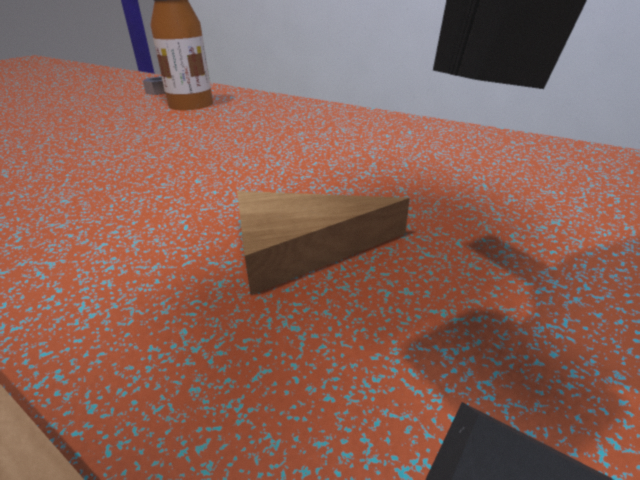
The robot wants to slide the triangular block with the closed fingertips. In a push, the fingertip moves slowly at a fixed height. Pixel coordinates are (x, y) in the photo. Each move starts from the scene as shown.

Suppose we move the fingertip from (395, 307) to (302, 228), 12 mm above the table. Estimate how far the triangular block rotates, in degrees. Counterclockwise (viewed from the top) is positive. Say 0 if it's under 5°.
0

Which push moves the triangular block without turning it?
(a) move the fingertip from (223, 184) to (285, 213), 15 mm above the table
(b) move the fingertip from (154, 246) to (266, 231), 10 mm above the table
(b)

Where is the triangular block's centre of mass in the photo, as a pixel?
(300, 230)

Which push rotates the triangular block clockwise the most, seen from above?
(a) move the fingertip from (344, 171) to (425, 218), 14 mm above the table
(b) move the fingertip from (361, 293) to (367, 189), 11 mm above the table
(a)
